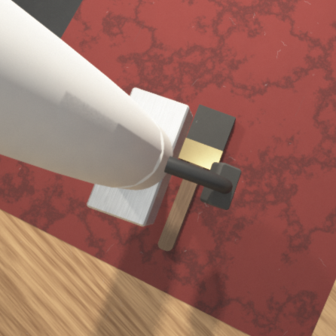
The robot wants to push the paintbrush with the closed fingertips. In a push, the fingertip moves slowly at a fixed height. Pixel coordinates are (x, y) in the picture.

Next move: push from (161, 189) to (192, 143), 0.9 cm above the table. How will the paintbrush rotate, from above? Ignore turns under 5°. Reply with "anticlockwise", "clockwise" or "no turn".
clockwise
